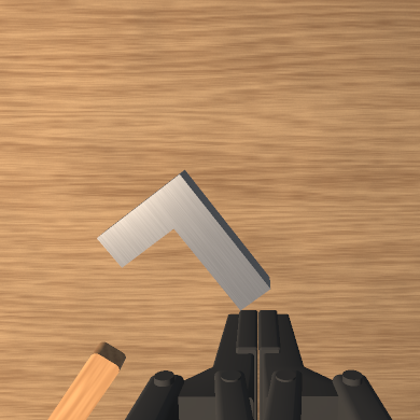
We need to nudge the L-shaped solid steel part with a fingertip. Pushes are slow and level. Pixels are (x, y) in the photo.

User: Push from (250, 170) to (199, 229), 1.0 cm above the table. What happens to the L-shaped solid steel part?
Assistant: It slides along with almost no turn.
